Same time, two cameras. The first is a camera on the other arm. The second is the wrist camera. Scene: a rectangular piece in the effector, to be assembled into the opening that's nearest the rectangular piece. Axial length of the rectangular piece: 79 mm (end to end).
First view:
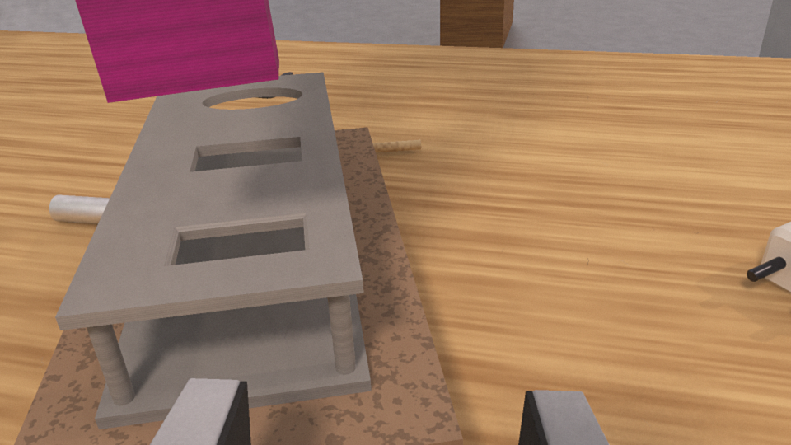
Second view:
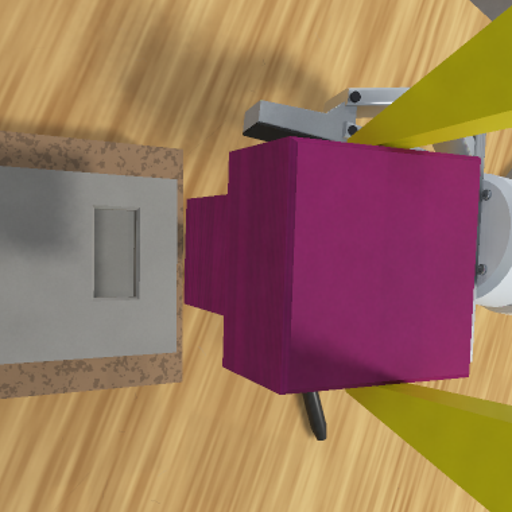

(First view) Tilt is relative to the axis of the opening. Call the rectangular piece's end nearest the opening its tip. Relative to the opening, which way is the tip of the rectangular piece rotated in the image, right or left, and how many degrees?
Right, 3 degrees
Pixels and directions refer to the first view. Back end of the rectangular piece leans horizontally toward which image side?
Left
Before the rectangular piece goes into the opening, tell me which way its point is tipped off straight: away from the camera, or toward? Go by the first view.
Toward
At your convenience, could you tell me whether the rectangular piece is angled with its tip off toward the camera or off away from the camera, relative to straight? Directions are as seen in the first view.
Toward
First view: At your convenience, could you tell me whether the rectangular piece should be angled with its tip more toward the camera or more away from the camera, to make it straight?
Away
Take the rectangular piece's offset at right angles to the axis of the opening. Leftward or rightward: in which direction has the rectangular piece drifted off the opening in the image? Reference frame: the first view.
Leftward
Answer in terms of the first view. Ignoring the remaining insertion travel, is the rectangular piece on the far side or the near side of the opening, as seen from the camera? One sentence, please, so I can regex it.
It is on the near side.
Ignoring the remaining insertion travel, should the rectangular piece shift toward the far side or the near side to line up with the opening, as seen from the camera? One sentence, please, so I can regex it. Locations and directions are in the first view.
It should shift toward the far side.
